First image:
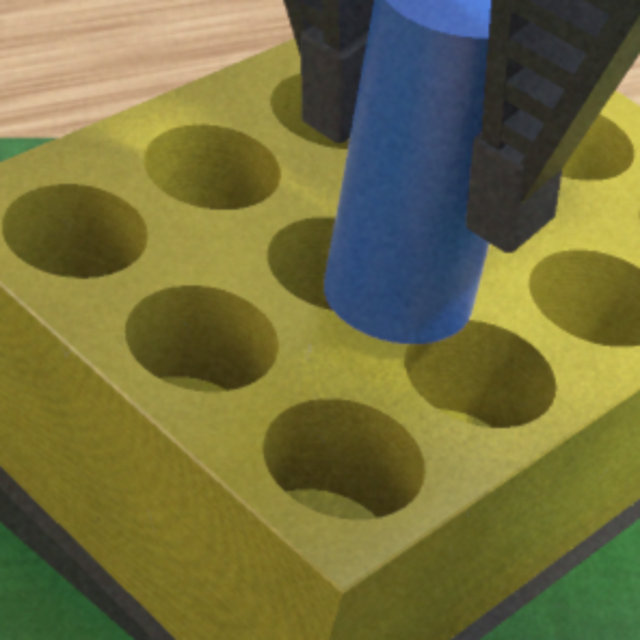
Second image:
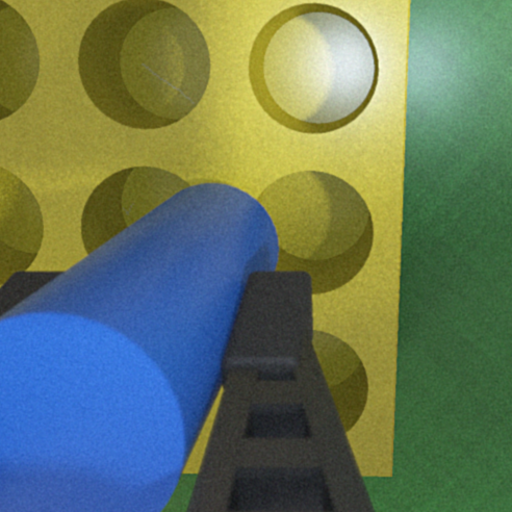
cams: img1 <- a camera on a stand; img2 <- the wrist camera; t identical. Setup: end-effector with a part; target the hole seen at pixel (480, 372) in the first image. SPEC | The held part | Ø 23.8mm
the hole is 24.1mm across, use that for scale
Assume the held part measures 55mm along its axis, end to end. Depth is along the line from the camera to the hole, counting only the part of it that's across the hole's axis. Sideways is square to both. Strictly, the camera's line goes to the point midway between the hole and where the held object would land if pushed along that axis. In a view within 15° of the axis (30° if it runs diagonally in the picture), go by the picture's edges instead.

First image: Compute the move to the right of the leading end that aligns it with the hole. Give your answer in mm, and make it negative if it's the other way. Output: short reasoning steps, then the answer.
Leading end at [398, 293], hole at [480, 372]
Gap along the axis ≈ 4.5 mm
Pushed straight in, it lands at [392, 314]
Its miss has a component of 100.5 px to the left
Scale that way ≈ 6.39 px/mm
Offset = 100.5 / 6.39 = 15.7 mm
Final answer: 15.7

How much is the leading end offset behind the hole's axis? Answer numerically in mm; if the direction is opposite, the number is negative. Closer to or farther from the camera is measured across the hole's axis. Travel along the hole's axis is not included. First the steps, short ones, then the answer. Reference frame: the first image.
The first image: leading end at [398, 293], hole at [480, 372]
The second image: leading end at [213, 247], hole at [310, 233]
Let g be the gap along the axis, d the offset away from the first image's camera, and s the offset to the right in the first image
s ≈ -15.7 mm
In the first image it looks 7.7 mm out along the axis: 0.75 g + 0.66 d + 0.02 s = 7.7
In the second image it looks 5.9 mm out along the axis: 0.28 g - 0.72 d - 0.63 s = 5.9
Solving: g = 4.3 mm, d = 7.2 mm
Final answer: 7.2

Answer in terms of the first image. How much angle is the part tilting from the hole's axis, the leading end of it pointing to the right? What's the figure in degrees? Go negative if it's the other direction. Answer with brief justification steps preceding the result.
Leading end at [398, 293]
50 mm back along its center line: [456, 23]
If it were straight, that would be at [472, 28]
The difference has a component of 16.6 px to the left
At about 7.19 px/mm, that's 16.6 / 7.19 = 2.3 mm
Its tail end leans asin(2.3 / 50) = 3° that way, so its leading end points to the right
Final answer: 3
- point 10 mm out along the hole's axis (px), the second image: [306, 249]
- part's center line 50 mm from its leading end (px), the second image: [82, 405]
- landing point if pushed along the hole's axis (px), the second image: [218, 240]
